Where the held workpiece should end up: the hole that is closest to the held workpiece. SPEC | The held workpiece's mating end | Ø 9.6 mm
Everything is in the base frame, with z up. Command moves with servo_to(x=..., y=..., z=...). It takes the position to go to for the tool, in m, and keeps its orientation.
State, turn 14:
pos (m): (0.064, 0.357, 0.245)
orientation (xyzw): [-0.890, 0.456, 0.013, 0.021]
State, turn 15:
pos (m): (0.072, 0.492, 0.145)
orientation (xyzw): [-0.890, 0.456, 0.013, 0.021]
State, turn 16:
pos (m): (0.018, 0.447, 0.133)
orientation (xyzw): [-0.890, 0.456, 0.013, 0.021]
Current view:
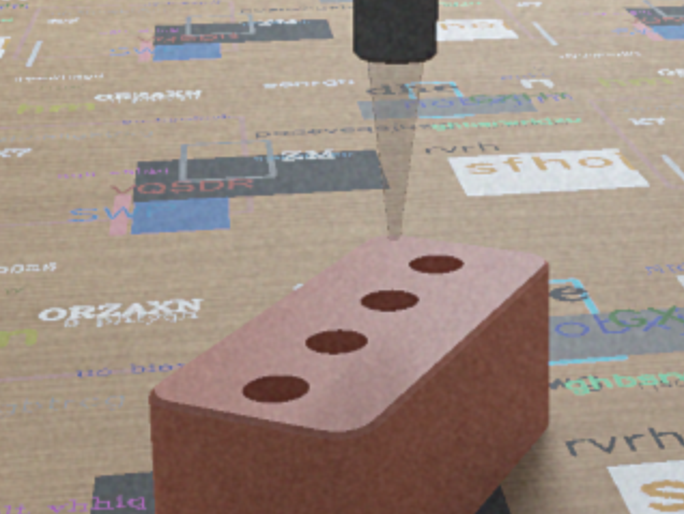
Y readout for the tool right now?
0.447
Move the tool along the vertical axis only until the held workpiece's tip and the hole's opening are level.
servo_to(x=0.018, y=0.447, z=0.121)
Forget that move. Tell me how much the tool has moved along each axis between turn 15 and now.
(-0.054, -0.045, -0.012)
